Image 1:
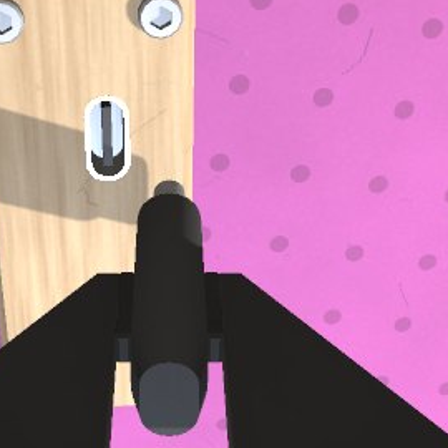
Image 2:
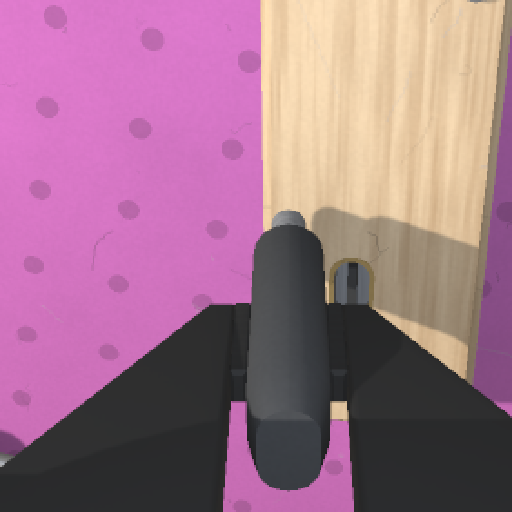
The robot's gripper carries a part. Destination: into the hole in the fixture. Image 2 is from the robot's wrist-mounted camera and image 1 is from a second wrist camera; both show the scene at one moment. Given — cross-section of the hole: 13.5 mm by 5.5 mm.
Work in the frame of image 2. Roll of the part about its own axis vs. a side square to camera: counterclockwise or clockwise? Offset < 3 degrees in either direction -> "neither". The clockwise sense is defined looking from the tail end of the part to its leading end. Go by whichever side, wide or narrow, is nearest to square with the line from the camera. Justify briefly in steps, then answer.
Across its leading end, its midline runs from [271, 247] to [305, 247]
Square to the camera, that would run from [271, 247] to [305, 247]
So it's rolled about 0°
Answer: neither

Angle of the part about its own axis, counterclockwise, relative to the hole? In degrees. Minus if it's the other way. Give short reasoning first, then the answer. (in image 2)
Across its leading end, its midline runs from [271, 247] to [305, 247]
Matched to the hole, that would run from [271, 247] to [305, 247]
So it's rolled about 0°
Answer: 0

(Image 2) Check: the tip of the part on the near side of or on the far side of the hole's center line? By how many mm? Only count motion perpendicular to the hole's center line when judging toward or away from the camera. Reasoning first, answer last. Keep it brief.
Image 2: leading end at [288, 247], hole at [351, 298]
Image 1: leading end at [169, 214], hole at [107, 139]
Let g be the gap along the axis, d the offset away from image 2's camera, and s the offset to the right in image 2
s ≈ -10.6 mm
In image 2 it looks -6.8 mm out along the axis: 0.54 g + 0.84 d + 0.05 s = -6.8
In image 1 it looks 13.2 mm out along the axis: 0.43 g - 0.89 d - 0.14 s = 13.2
Solving: g = 5.1 mm, d = -10.7 mm
Answer: Near side, 10.7 mm

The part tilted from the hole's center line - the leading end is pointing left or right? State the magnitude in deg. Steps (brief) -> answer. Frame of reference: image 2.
Leading end at [288, 247]
30 mm back along its center line: [288, 367]
If it were straight, that would be at [265, 365]
The difference has a component of 23.2 px right
At about 7.96 px/mm, that's 23.2 / 7.96 = 2.9 mm
Its tail end leans asin(2.9 / 30) = 6° that way, so its leading end points left
Answer: Left, 6 degrees
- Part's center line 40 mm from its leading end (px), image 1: [169, 370]
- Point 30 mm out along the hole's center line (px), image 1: [117, 236]
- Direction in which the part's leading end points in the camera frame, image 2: [0.00, -0.51, 0.86]
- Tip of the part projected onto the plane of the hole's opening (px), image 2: [291, 231]
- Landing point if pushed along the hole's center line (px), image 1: [166, 199]
